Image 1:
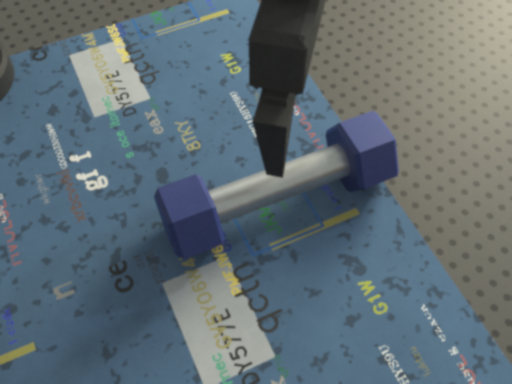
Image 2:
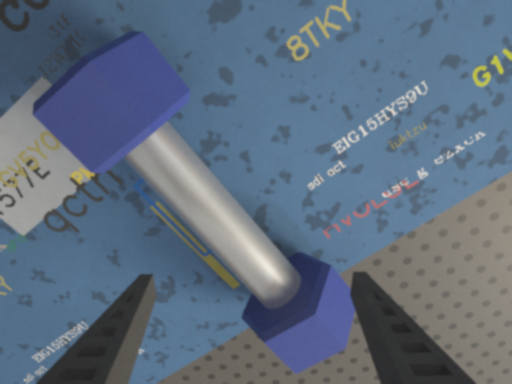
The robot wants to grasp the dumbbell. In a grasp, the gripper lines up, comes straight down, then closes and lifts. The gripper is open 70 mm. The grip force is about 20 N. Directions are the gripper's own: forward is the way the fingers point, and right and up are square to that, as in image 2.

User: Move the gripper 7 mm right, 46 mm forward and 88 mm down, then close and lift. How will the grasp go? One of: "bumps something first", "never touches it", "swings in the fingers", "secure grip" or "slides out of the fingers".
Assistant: never touches it

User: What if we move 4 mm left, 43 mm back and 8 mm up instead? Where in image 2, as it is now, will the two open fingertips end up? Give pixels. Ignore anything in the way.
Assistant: (88, 380) and (385, 376)

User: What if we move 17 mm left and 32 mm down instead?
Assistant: (122, 352) and (300, 349)

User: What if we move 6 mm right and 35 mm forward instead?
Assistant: (188, 233) and (345, 232)

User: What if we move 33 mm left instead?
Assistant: (61, 286) and (259, 284)
